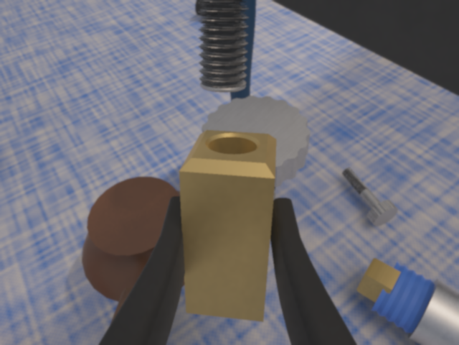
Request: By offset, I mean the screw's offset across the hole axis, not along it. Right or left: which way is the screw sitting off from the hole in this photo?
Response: left
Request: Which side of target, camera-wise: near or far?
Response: Far.
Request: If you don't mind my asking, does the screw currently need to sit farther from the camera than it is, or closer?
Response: closer
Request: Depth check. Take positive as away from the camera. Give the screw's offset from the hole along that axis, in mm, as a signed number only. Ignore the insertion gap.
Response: +3.5
